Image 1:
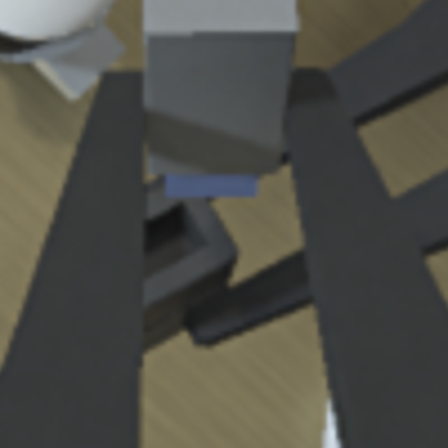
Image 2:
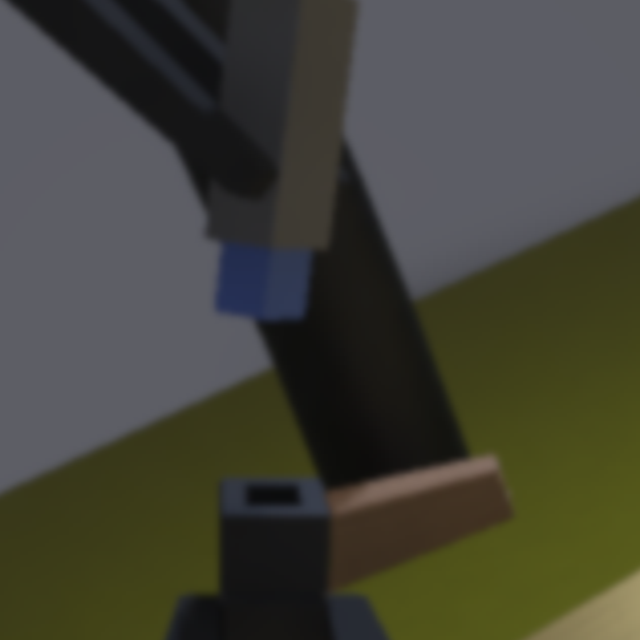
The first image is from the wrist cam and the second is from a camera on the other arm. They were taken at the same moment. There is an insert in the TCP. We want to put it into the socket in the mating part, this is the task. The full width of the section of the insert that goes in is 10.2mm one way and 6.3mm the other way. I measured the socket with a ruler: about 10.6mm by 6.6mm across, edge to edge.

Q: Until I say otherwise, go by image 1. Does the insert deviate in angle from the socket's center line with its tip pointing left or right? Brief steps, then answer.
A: Tip at (210, 172)
30 mm back along its center line: (217, 30)
If it were straight, that would be at (240, 54)
The difference has a component of 27.6 px left
At about 10.12 px/mm, that's 27.6 / 10.12 = 2.7 mm
Its rear end leans asin(2.7 / 30) = 5° that way, so its tip points right
Answer: Right
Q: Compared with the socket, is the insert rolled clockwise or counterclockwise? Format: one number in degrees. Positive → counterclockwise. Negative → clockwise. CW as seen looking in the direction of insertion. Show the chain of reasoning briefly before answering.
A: Across its tip, its midline runs from (168, 173) to (252, 172)
Matched to the socket, that would run from (174, 192) to (246, 153)
So it's rolled about 30° clockwise
Answer: -30
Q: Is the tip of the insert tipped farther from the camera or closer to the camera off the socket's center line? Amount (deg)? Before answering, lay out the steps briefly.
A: If it were straight, the insert would be seen about 23° from end-on
It's seen about 27° from end-on
Its rear end leans 27 - 23 = 4° farther from the camera, so its tip points closer to the camera
Answer: Closer, 4 deg
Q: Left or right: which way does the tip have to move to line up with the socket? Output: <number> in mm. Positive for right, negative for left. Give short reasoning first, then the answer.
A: Tip at (210, 172), socket at (160, 241)
Gap along the axis ≈ 22.3 mm
Pushed straight in, it lands at (193, 239)
Its miss has a component of 31.8 px right
Scale that way ≈ 7.81 px/mm
Offset = 31.8 / 7.81 = 4.1 mm
Answer: -4.1
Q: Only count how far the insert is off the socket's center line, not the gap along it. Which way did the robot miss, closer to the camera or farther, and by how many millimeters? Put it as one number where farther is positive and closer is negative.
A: +1.3 mm
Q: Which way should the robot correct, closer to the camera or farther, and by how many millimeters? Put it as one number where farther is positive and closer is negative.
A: -1.3 mm
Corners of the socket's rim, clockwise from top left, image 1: (112, 238), (183, 200), (209, 244), (137, 284)
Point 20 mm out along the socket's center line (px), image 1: (172, 182)
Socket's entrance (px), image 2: (272, 495)
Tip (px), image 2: (259, 314)
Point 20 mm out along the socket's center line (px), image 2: (273, 330)
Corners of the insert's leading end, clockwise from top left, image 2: (215, 312), (256, 309), (301, 317), (262, 320)
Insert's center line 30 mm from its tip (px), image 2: (291, 46)
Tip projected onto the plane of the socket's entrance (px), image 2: (258, 503)
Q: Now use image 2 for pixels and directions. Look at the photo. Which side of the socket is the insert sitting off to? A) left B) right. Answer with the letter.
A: A
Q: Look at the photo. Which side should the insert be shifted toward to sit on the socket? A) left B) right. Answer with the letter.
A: B
